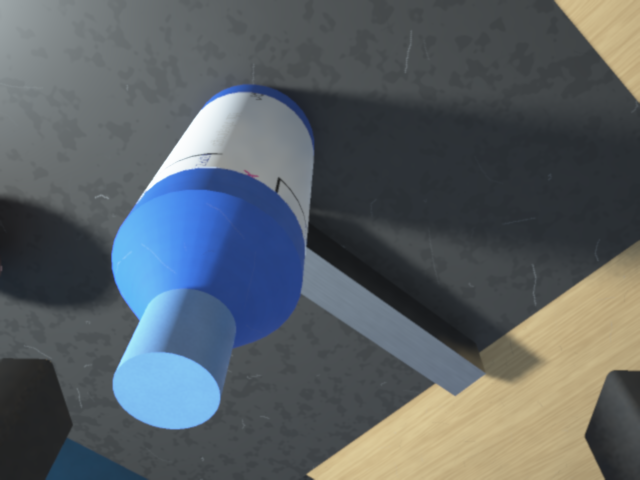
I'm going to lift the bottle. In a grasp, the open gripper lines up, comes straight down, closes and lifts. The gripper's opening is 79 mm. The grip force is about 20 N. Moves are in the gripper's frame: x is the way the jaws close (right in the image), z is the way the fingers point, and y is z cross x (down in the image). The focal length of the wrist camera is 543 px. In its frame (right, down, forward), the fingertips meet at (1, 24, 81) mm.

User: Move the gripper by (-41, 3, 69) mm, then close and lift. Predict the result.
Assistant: The fingers miss it, and close on air.

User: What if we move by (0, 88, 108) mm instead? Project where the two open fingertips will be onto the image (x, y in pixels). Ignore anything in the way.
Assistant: (230, 346) and (425, 350)

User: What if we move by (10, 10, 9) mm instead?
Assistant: (155, 395) and (611, 404)

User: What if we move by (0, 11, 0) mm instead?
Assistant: (79, 442) and (574, 453)

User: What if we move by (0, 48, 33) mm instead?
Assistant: (167, 429) and (487, 436)

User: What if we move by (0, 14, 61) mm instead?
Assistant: (177, 254) and (482, 259)

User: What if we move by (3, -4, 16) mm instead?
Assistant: (116, 305) and (579, 314)
